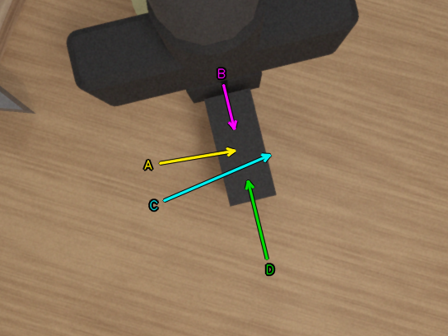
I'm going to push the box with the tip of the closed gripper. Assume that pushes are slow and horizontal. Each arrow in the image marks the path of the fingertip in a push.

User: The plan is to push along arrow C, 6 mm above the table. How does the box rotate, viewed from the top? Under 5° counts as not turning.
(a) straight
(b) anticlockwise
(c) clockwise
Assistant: b

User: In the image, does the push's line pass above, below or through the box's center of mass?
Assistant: Below it

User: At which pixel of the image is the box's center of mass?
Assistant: (240, 150)

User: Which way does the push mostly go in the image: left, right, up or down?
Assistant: right

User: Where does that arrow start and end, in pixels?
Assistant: From (164, 200) to (269, 155)
